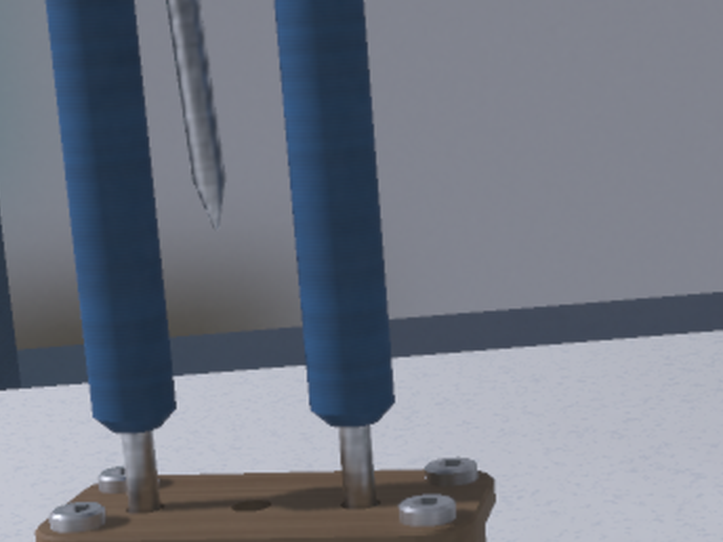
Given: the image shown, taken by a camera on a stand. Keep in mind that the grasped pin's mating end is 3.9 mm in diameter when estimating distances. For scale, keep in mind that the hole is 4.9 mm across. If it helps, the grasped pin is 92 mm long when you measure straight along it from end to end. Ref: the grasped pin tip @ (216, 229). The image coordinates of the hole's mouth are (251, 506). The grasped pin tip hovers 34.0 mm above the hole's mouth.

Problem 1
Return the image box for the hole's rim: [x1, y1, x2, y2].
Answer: [231, 500, 271, 511]

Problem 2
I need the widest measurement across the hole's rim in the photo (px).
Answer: 41 px

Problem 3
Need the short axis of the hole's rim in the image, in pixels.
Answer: 11 px

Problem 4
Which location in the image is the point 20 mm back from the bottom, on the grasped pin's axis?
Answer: (191, 57)

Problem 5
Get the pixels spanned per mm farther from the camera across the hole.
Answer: 2.2

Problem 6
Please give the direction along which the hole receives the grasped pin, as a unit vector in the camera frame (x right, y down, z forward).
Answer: [0.07, 0.97, 0.21]

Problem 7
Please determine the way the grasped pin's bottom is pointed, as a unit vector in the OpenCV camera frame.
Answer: [0.12, 0.96, 0.24]

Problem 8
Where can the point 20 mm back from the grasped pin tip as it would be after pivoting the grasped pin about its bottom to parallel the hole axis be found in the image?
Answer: (200, 56)

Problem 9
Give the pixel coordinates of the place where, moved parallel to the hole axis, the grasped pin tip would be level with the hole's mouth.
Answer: (243, 508)

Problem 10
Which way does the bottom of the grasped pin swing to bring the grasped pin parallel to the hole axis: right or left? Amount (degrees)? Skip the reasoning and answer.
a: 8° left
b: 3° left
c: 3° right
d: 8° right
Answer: b
